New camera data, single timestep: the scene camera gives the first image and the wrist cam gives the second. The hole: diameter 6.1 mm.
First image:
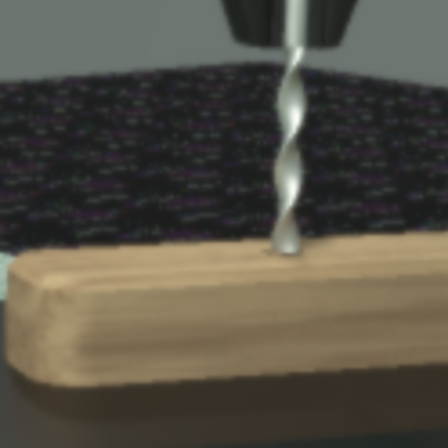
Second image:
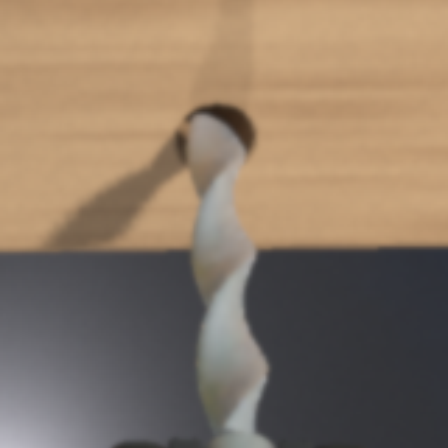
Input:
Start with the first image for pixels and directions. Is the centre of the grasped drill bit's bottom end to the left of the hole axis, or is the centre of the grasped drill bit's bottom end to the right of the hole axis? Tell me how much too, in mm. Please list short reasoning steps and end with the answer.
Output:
Leading end at (285, 251), hole at (282, 251)
Gap along the axis ≈ 0.2 mm
Pushed straight in, it lands at (285, 252)
Its miss has a component of 2.5 px to the right
Scale that way ≈ 6.33 px/mm
Offset = 2.5 / 6.33 = 0.4 mm
So: Right, 0.4 mm
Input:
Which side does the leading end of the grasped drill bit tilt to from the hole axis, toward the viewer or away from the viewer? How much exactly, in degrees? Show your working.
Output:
If it were straight, the grasped drill bit would be seen about 79° from end-on
It's seen about 83° from end-on
Its back end leans 83 - 79 = 4° away from the viewer, so its leading end points toward the viewer
So: Toward, 4°
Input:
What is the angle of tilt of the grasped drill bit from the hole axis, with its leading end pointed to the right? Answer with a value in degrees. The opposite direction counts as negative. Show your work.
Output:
Leading end at (285, 251)
30 mm back along its center line: (293, 61)
If it were straight, that would be at (291, 62)
The difference has a component of 1.4 px to the right
At about 6.38 px/mm, that's 1.4 / 6.38 = 0.2 mm
Its back end leans asin(0.2 / 30) = 0° that way
So: 0
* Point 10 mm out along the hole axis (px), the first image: (284, 189)
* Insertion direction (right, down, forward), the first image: [-0.04, 0.99, 0.12]
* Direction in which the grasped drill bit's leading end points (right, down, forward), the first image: [-0.04, 1.00, 0.05]
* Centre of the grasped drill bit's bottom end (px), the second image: (214, 132)
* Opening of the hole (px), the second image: (215, 139)
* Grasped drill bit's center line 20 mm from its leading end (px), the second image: (228, 312)
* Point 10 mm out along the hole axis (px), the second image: (226, 216)
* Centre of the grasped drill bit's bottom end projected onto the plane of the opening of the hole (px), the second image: (214, 130)
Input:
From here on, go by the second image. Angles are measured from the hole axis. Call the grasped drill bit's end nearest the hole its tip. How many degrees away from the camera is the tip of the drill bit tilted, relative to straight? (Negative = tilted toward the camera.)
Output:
-3°
